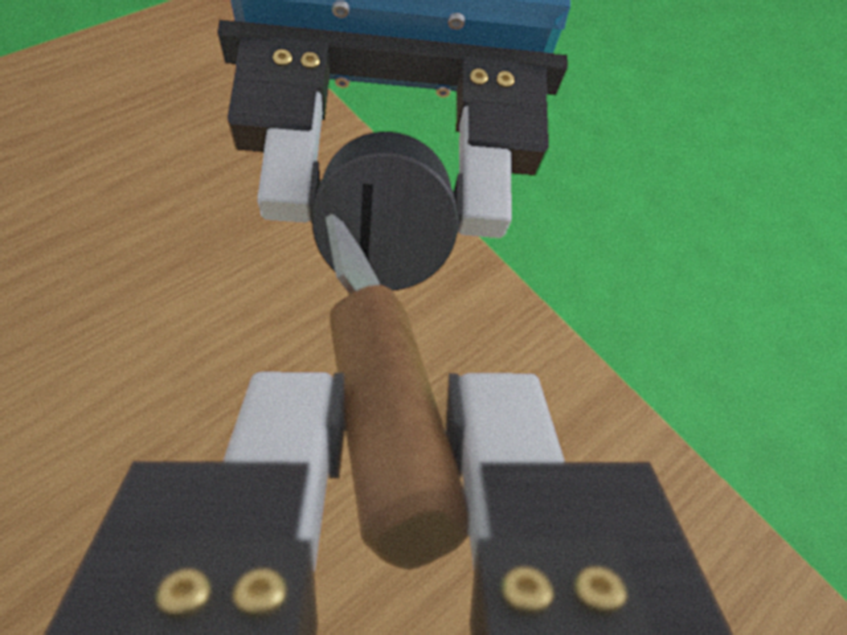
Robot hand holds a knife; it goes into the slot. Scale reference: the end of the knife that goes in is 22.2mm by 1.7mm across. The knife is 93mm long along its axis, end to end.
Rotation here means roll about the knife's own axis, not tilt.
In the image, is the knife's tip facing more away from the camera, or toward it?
Away

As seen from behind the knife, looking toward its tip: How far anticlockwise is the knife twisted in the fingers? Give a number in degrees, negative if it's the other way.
29

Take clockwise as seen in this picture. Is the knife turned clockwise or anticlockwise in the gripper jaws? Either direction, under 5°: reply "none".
Anticlockwise

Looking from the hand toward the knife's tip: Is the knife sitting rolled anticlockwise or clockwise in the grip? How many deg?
29° anticlockwise
